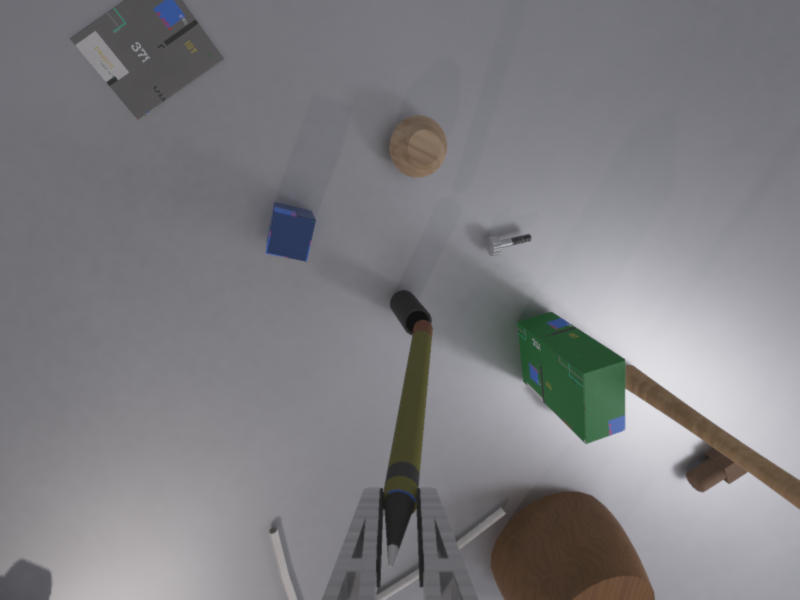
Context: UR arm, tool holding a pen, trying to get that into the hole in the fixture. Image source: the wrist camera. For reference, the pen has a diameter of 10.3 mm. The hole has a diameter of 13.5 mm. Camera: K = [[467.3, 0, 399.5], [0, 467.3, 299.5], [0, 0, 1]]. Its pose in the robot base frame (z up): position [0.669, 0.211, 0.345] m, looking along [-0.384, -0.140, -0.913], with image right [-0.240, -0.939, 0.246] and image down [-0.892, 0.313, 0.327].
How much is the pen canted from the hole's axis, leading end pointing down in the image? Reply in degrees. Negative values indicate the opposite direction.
0

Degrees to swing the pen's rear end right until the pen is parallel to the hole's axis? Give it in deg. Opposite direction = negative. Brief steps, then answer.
Leading end at x=423, y=328
50 mm back along its center line: x=417, y=373
If it were straight, that would be at x=456, y=370
The difference has a component of 37.0 px left
At about 2.16 px/mm, that's 37.0 / 2.16 = 17.1 mm
Its rear end leans asin(17.1 / 50) = 20° that way, so its leading end points right
Answer: 20

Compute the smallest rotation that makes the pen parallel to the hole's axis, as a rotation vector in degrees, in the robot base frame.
[20, -5, 0]

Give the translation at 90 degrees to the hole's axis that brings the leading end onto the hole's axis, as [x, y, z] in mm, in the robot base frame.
[0.3, 0.8, 0.0]

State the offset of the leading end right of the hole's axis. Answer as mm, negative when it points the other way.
0.8
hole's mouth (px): x=417, y=322
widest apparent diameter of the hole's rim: 24 px
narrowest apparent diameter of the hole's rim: 21 px
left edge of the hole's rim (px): x=405, y=323
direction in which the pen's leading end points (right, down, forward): [0.10, -0.34, 0.93]
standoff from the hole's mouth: 8.5 mm
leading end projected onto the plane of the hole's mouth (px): x=418, y=322
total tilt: 20°
